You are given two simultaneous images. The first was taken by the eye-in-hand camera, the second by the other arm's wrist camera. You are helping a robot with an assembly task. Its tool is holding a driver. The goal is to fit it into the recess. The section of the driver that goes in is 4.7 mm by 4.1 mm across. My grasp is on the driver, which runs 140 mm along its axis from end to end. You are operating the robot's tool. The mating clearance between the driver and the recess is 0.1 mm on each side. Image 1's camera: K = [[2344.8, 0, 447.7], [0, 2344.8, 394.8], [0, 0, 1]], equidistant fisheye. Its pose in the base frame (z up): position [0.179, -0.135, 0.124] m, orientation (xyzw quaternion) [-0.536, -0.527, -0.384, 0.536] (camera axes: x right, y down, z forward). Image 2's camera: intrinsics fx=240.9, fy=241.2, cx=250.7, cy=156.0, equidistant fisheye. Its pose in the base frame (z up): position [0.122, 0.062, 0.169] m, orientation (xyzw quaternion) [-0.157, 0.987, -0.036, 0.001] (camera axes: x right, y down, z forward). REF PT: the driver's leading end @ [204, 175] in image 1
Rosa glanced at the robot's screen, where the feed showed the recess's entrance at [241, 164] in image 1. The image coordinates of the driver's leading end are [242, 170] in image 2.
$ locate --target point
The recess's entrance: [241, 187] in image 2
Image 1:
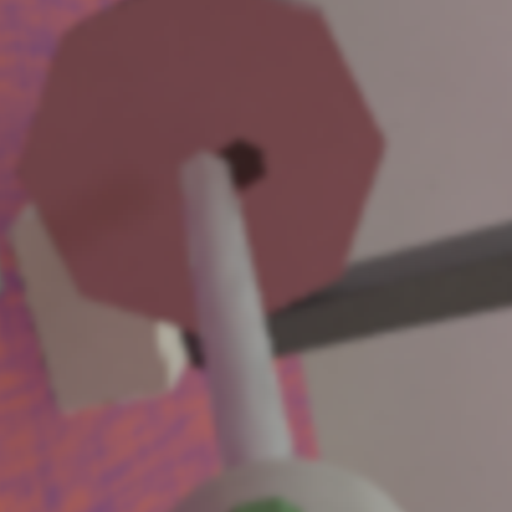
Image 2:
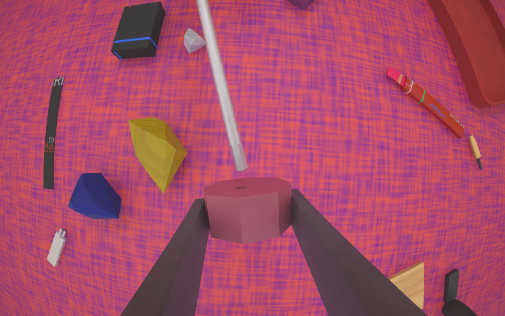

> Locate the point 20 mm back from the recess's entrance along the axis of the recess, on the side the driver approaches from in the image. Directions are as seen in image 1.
[240, 195]

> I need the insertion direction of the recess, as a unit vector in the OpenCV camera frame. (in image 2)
[0.08, 0.99, 0.10]

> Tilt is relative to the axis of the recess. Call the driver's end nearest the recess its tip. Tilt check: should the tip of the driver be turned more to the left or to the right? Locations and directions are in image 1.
right

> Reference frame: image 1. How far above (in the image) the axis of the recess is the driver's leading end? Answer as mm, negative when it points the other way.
-0.2

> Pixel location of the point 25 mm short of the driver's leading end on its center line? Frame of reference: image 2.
[226, 104]

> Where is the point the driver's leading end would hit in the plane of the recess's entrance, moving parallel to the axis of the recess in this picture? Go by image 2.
[243, 185]

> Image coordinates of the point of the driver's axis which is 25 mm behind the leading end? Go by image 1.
[220, 262]

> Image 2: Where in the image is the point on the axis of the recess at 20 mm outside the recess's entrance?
[237, 132]

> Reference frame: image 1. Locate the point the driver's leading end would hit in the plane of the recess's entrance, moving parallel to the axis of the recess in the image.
[205, 167]

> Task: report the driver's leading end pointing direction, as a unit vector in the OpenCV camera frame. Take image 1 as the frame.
[-0.15, -0.36, 0.92]

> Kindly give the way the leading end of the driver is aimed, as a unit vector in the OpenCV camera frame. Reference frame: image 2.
[0.23, 0.96, 0.14]

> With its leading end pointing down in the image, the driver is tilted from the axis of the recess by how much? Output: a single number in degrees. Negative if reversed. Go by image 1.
-8

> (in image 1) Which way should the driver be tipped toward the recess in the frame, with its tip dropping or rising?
dropping
